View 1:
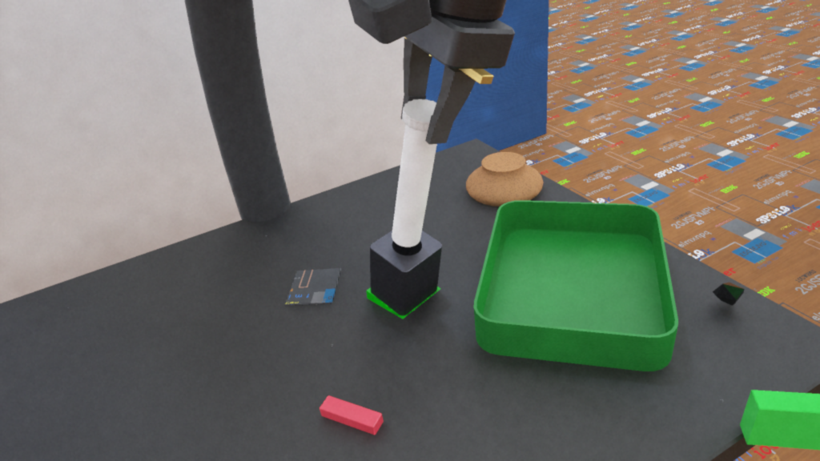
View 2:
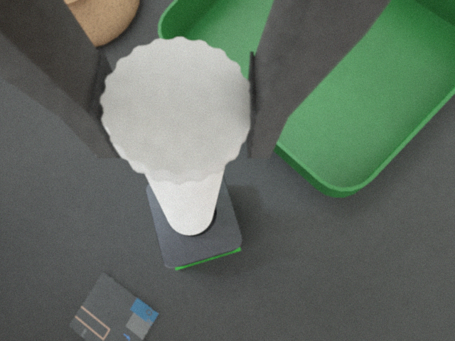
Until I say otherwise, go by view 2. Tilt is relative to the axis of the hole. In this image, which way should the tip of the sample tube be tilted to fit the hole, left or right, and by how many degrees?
Right, 3 degrees

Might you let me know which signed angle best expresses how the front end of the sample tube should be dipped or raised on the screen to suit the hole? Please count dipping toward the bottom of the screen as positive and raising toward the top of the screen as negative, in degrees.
-3°

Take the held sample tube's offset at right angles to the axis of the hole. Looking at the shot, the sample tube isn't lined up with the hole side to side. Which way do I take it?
Right

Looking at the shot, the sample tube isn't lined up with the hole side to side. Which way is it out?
Left
